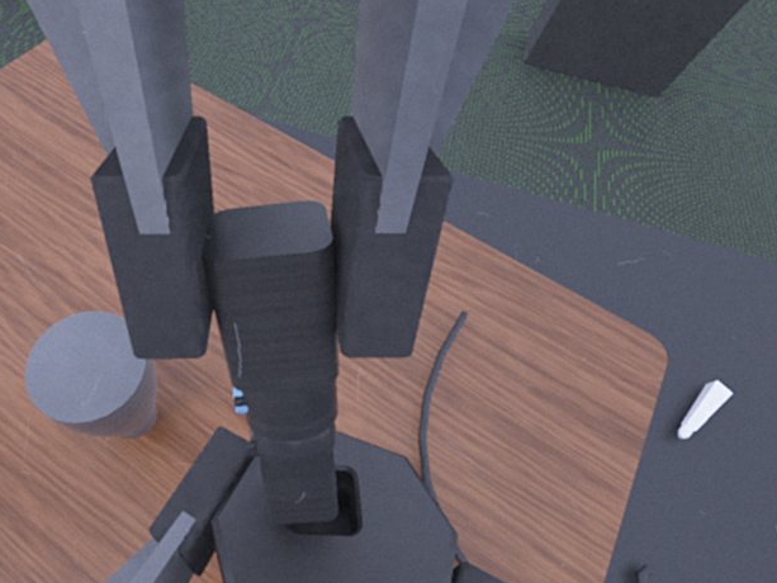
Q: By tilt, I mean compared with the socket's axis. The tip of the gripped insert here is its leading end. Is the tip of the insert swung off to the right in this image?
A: Yes.
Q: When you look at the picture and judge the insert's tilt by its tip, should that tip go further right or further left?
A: The tip should go further left.
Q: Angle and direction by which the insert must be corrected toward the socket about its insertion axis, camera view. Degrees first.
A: 4° clockwise
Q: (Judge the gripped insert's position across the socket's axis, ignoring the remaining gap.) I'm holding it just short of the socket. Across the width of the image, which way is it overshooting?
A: To the left.
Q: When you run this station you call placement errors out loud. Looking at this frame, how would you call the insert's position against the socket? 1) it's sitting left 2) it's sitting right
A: 1
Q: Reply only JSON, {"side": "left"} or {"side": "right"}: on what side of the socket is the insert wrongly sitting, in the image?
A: {"side": "left"}
